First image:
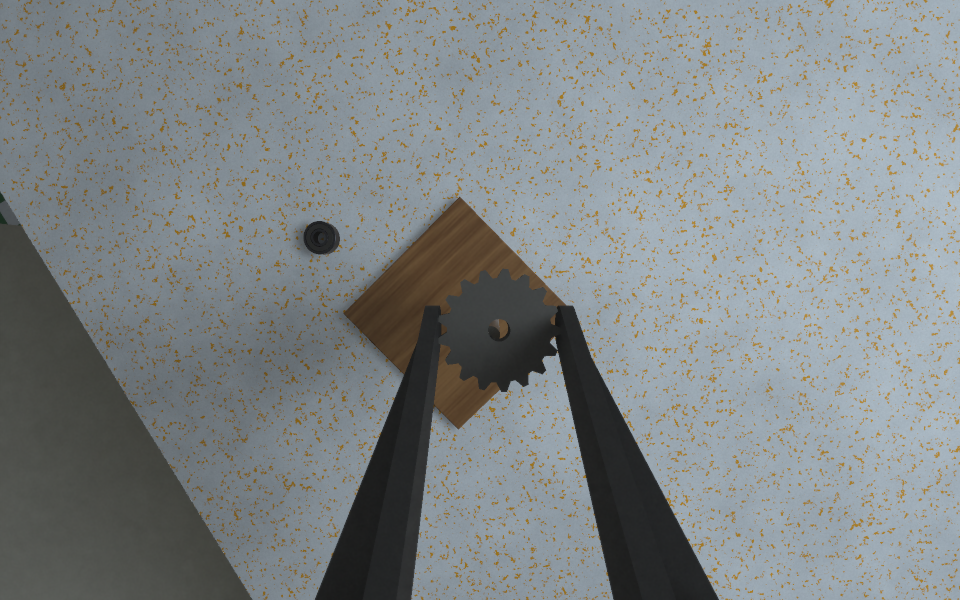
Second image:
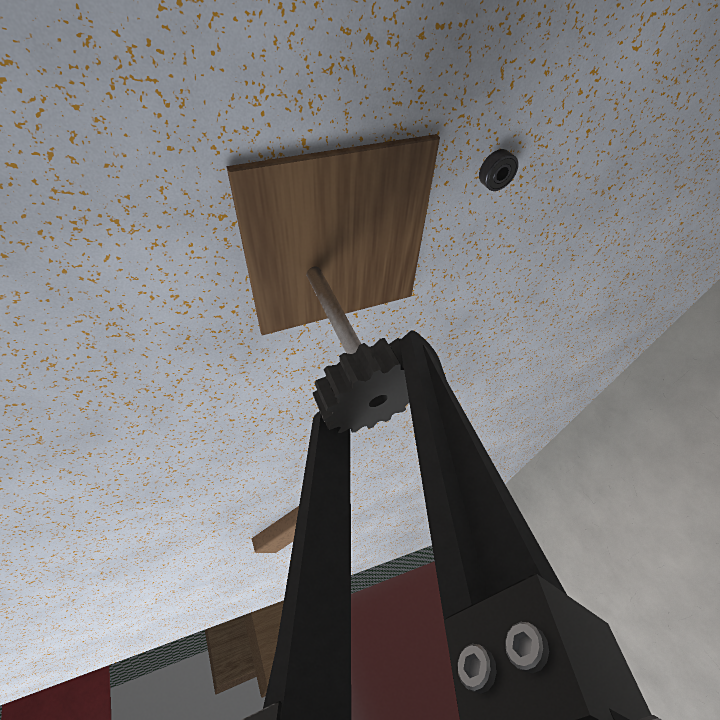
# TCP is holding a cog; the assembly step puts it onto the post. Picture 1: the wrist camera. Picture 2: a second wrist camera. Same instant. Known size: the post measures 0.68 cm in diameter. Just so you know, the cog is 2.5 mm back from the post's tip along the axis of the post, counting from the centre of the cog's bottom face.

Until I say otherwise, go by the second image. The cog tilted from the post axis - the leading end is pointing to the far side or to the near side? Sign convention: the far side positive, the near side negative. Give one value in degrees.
-3.8
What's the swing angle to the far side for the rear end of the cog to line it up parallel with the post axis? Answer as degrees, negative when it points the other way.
-3.8
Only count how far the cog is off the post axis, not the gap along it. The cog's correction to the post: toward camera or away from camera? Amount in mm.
Toward camera, 4 mm.
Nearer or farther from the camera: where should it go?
nearer
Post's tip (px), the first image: (490,335)
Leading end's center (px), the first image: (497,328)
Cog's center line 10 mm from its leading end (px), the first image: (498,330)
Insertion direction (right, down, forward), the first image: [0.03, -0.06, 1.00]
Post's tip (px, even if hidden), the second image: (362,364)
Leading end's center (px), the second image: (365,375)
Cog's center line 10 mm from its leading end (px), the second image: (376,397)
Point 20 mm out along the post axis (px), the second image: (384,407)
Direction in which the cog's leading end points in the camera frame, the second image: [-0.39, -0.76, 0.51]
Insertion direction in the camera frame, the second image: [-0.38, -0.73, 0.57]
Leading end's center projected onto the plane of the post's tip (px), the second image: (362,370)
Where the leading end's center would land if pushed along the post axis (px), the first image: (497,327)
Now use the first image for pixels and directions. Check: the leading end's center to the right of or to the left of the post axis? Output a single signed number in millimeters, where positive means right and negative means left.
3
